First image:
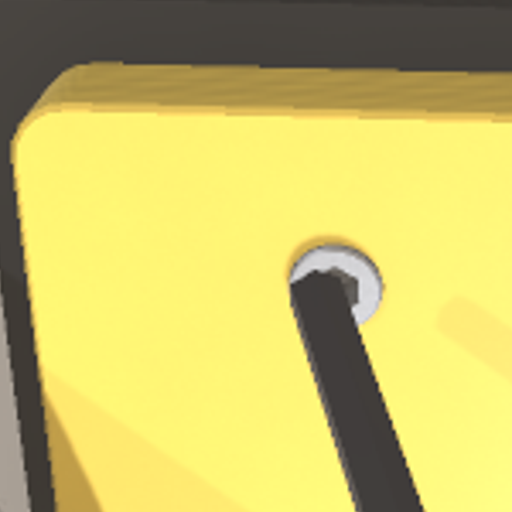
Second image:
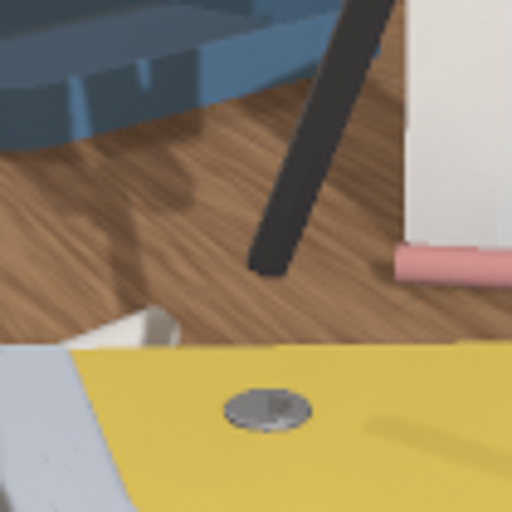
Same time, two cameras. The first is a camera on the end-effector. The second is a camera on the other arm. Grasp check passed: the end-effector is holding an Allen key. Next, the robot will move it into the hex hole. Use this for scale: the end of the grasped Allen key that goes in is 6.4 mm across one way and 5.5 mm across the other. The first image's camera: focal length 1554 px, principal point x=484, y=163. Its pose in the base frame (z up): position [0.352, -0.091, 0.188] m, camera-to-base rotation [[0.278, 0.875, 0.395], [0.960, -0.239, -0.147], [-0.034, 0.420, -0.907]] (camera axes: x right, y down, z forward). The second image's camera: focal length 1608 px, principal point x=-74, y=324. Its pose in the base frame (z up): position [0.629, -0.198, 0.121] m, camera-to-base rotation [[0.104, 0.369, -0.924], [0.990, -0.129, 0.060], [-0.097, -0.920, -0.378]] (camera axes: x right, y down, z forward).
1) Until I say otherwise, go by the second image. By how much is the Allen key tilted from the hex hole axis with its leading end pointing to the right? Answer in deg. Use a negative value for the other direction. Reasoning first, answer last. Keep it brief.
Leading end at x=264, y=267
30 mm back along its center line: x=341, y=74
If it were straight, that would be at x=260, y=51
The difference has a component of 79.0 px to the right
At about 8.0 px/mm, that's 79.0 / 8.0 = 9.9 mm
Its tail end leans asin(9.9 / 30) = 19° that way, so its leading end points to the left
Answer: -19
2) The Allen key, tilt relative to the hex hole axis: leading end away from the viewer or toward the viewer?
Away
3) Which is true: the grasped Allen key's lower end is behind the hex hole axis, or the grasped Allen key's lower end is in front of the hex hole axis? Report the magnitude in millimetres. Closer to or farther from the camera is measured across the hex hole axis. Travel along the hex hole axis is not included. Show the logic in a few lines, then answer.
The second image: leading end at x=264, y=267, hex hole at x=267, y=405
The first image: leading end at x=314, y=289, hex hole at x=334, y=290
Let g be the gap along the axis, d the offset away from the second image's camera, and s the offset to the right in the second image
s ≈ 0.0 mm
In the second image it looks 18.6 mm out along the axis: 0.9 g + 0.43 d = 18.6
In the first image it looks 0.4 mm out along the axis: 0.51 g - 0.84 d - 0.21 s = 0.4
Solving: g = 16.2 mm, d = 9.4 mm
Answer: 9.4 mm behind
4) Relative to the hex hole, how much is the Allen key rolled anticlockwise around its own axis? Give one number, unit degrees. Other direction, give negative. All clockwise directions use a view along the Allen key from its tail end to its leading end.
0
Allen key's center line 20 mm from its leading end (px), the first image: x=356, y=413
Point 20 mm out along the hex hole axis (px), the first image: x=312, y=380
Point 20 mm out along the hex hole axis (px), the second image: x=264, y=266
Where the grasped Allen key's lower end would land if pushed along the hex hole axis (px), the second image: x=266, y=376
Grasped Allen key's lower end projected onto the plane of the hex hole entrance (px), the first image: x=332, y=222
